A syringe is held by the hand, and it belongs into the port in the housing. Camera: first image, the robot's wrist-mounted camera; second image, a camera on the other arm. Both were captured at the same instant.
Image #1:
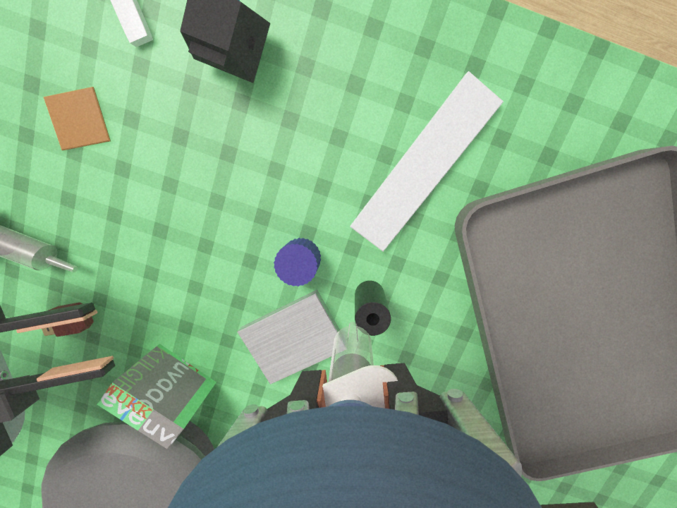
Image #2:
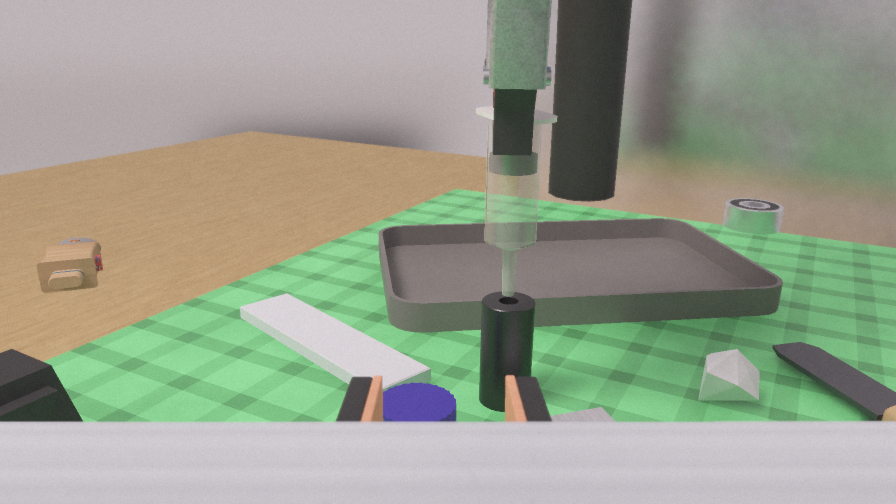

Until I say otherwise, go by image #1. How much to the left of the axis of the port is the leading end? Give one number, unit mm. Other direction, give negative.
11.6

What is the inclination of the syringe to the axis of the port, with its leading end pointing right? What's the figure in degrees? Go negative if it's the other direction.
0
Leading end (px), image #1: (352, 325)
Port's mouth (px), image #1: (372, 319)
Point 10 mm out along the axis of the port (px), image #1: (373, 326)
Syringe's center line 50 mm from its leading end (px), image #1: (352, 376)
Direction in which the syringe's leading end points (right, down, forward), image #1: [0.03, -0.22, 0.97]
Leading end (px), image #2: (508, 294)
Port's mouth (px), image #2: (508, 300)
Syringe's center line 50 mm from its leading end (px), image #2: (513, 161)
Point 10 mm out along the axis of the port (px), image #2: (509, 277)
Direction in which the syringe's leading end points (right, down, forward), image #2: [-0.01, 0.94, 0.33]
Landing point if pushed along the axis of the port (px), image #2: (507, 312)
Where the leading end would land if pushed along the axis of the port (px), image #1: (353, 320)

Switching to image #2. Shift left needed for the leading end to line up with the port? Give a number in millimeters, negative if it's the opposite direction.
-0.3
